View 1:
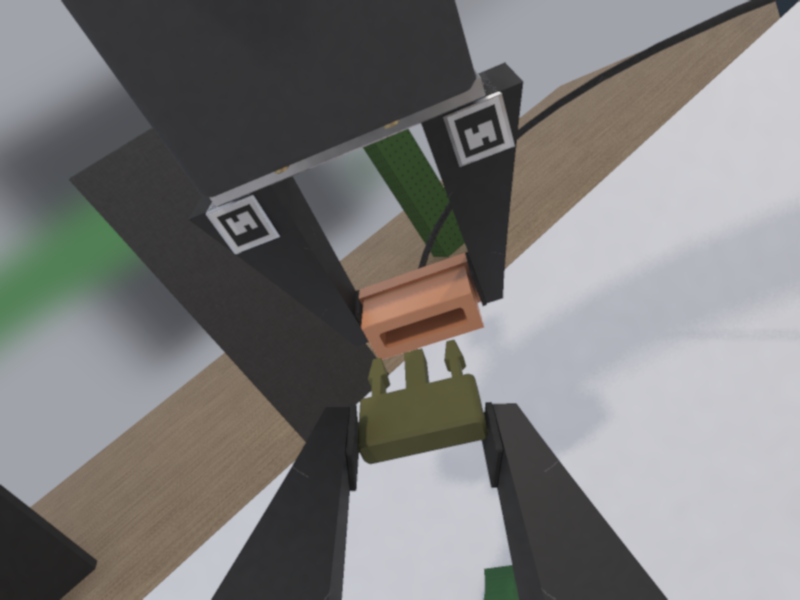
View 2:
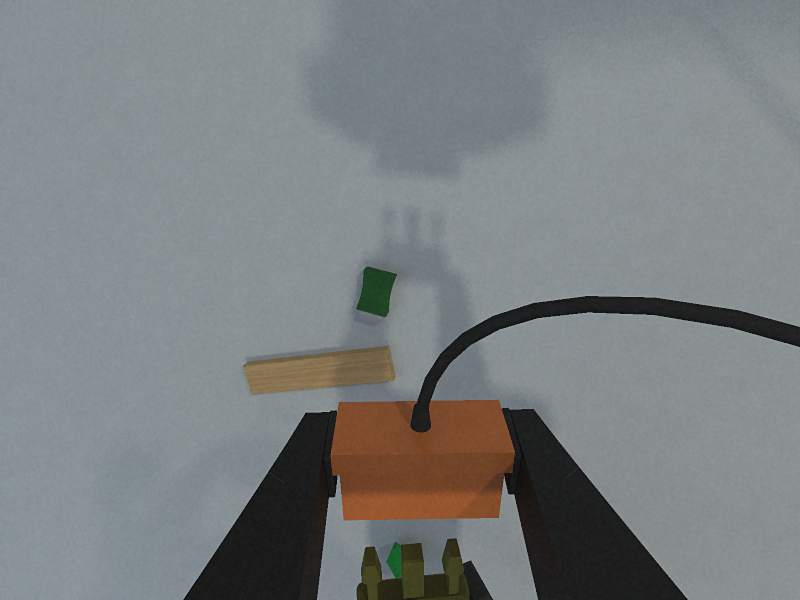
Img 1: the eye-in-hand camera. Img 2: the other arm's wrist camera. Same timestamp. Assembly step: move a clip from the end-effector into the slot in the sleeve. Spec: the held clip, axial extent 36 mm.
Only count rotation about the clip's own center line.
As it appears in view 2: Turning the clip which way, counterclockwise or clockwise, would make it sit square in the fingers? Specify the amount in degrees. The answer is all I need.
16.0° counterclockwise
